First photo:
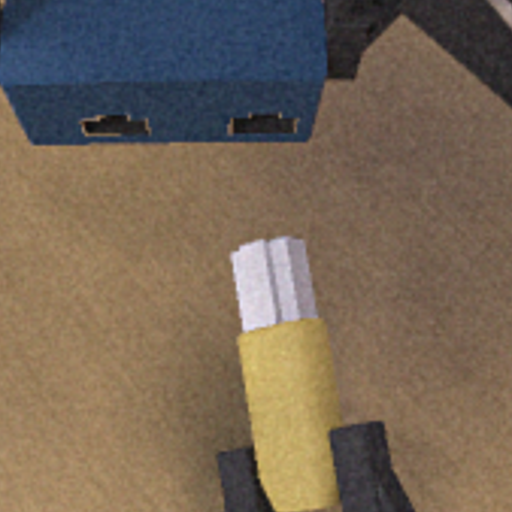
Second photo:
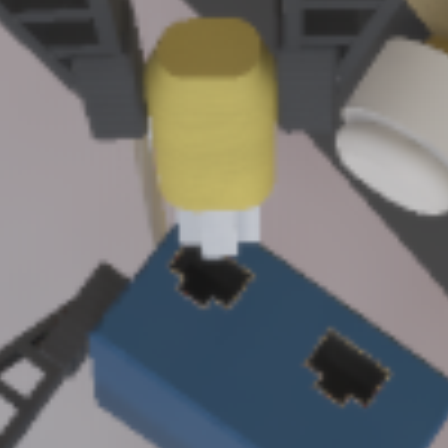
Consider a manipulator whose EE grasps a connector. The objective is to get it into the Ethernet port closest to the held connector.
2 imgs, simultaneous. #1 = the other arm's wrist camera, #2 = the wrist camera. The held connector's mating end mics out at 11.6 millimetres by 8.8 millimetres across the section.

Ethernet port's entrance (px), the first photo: [263, 125]
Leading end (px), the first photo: [267, 246]
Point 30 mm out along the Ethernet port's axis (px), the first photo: [267, 281]
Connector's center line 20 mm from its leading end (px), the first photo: [285, 355]
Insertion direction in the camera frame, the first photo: [-0.01, -0.97, 0.23]
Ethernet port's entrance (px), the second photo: [210, 271]
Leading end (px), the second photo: [219, 223]
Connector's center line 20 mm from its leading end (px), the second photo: [215, 159]
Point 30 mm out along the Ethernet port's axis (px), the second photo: [223, 209]
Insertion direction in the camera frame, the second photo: [-0.10, 0.17, 0.98]
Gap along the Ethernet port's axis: 23.5 mm
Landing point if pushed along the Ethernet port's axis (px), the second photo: [210, 270]
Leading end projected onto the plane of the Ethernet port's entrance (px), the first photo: [263, 125]

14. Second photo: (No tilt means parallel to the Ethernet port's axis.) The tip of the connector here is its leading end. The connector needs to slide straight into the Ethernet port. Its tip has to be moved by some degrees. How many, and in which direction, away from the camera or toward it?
5 degrees, away from the camera.

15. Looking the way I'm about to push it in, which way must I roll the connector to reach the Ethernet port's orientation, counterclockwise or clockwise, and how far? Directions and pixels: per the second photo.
Clockwise, 36°.

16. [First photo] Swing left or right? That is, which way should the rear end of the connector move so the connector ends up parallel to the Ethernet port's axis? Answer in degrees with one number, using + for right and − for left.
-8

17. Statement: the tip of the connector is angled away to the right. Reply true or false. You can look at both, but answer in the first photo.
false
